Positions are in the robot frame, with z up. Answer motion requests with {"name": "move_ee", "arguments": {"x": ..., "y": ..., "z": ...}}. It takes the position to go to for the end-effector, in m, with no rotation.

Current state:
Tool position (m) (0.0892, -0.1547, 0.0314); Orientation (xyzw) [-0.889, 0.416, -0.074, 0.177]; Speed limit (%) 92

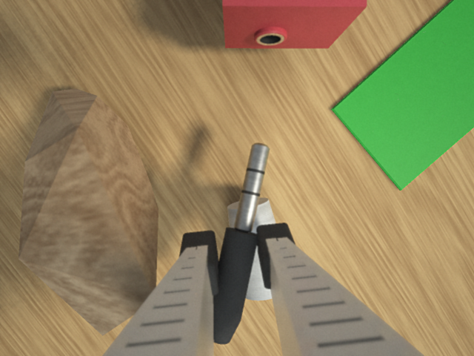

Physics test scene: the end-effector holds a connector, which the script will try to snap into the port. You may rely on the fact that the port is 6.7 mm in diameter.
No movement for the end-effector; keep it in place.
{"name": "move_ee", "arguments": {"x": 0.0892, "y": -0.1547, "z": 0.0314}}
